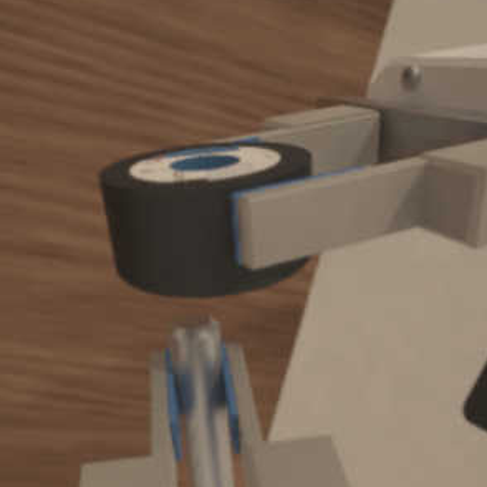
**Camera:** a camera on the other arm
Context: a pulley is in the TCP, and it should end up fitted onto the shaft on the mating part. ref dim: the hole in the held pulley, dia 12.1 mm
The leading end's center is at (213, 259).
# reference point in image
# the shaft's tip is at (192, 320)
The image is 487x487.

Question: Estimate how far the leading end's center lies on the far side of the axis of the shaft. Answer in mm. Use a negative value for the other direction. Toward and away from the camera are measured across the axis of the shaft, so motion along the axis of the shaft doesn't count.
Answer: +1.8
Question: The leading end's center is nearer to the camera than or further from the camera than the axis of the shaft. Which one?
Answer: further
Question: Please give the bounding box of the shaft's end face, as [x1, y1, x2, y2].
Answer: [173, 312, 210, 329]
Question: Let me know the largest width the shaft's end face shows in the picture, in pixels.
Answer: 37
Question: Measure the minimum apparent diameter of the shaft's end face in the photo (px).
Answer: 16
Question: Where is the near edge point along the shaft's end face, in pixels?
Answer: (192, 329)
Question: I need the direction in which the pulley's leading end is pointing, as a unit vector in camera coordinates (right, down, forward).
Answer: [0.09, 0.85, 0.52]
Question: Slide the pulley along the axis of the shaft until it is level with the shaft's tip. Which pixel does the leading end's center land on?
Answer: (218, 313)
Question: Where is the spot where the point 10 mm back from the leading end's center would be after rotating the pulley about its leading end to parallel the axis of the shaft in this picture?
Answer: (208, 204)
